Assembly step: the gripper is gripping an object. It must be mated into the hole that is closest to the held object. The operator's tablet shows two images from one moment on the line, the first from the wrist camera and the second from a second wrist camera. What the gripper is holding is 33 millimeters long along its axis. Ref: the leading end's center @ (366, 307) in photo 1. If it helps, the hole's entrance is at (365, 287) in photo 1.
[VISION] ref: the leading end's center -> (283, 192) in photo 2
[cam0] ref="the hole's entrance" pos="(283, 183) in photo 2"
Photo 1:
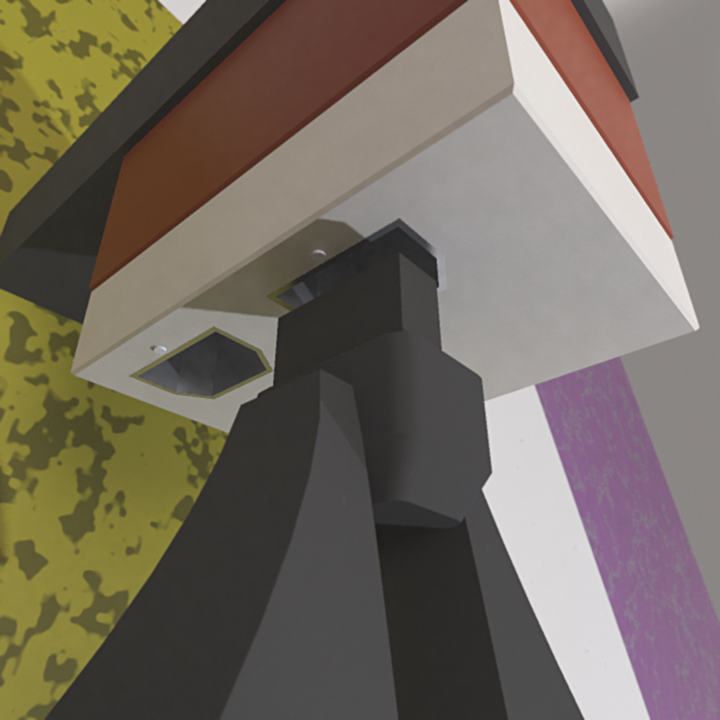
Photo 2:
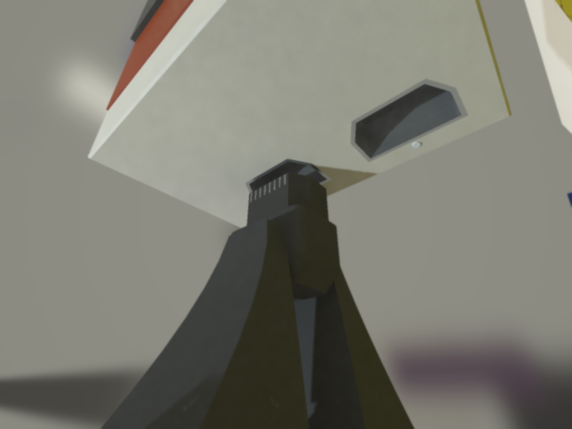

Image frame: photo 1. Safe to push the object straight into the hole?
Yes. It's lined up and straight, so push it straight in.
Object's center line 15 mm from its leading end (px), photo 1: (366, 397)
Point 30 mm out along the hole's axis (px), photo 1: (366, 477)
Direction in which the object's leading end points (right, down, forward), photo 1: [0.00, -0.87, 0.50]
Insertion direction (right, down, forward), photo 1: [0.00, -0.87, 0.50]
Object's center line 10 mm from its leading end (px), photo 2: (282, 220)
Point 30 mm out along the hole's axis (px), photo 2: (282, 273)
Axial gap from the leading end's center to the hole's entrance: 3.6 mm
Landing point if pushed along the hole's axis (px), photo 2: (283, 183)
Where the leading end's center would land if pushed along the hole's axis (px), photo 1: (366, 287)
